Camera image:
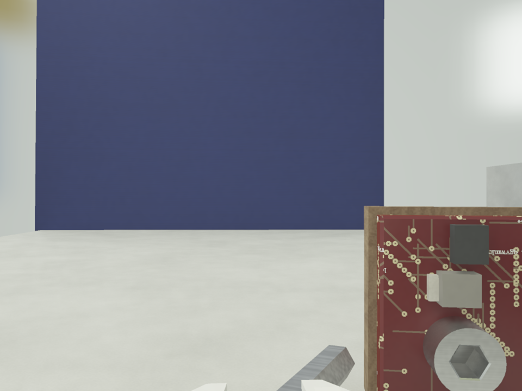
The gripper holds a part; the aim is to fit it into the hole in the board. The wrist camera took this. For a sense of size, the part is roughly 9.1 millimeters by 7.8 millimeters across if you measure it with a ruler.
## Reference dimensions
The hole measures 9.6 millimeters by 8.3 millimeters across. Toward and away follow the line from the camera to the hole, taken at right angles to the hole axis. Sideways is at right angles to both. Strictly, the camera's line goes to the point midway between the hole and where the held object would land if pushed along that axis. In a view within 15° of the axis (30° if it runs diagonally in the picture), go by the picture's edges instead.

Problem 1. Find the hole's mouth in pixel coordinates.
[469, 362]
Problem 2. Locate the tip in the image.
[338, 360]
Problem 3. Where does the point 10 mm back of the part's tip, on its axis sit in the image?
[325, 373]
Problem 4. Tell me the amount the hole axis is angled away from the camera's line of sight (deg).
26
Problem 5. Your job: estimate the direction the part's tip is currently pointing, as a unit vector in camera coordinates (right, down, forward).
[0.46, 0.02, 0.89]
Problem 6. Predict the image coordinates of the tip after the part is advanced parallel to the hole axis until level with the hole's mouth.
[338, 356]
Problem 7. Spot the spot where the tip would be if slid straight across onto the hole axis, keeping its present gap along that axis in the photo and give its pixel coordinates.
[474, 366]
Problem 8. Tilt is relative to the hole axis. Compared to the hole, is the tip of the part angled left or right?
Right.
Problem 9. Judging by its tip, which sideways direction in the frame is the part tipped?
Right
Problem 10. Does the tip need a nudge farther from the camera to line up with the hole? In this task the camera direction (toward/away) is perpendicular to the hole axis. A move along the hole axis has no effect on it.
yes
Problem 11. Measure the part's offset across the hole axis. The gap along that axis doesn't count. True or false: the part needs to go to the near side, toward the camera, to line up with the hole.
False
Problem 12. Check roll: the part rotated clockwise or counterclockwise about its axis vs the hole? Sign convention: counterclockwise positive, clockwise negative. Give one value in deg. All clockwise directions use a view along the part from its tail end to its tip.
2
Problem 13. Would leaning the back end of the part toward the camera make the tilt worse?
Yes
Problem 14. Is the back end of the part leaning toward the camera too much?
Yes
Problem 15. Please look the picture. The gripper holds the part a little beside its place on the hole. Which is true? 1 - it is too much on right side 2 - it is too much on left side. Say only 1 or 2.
2
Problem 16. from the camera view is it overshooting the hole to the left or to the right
to the left
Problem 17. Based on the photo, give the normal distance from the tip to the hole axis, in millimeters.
34
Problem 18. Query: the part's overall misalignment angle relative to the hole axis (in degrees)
20
